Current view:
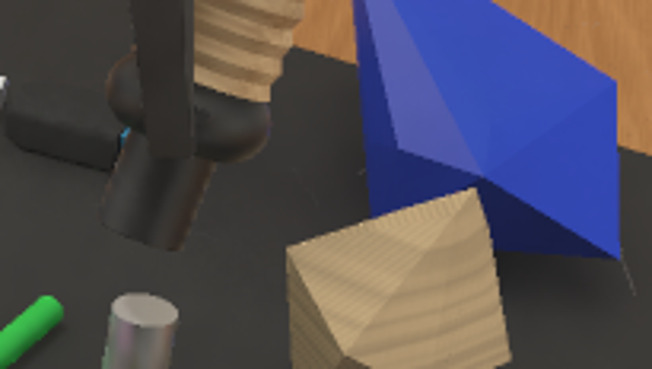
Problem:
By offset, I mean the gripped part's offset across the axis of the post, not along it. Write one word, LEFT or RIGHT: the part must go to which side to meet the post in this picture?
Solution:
RIGHT

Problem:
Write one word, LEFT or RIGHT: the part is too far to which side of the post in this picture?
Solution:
LEFT

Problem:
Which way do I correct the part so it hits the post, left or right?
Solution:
right

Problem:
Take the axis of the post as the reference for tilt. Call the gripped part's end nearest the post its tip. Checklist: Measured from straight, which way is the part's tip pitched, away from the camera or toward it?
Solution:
The tip is pitched 15° toward the camera.

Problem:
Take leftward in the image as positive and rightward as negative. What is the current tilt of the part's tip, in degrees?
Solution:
12°

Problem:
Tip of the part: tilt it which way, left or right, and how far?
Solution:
12° to the right
